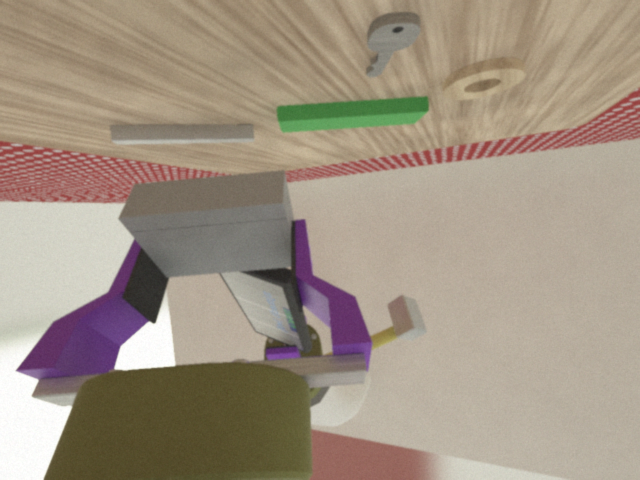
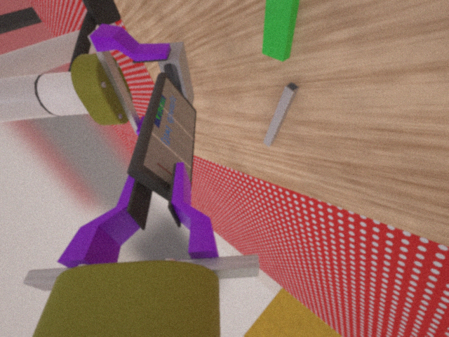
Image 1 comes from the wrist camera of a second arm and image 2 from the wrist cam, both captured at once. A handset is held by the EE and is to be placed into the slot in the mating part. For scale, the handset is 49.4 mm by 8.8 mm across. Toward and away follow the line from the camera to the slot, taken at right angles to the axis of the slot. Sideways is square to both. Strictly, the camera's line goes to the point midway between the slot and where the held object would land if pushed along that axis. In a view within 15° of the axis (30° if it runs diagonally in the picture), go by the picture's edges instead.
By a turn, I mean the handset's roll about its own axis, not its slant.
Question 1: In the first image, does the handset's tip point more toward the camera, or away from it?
toward

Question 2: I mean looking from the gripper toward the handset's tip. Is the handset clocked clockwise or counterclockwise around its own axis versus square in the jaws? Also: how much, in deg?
counterclockwise, 26.2 deg

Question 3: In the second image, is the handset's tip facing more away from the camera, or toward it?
away

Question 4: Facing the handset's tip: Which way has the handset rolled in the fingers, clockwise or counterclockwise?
clockwise
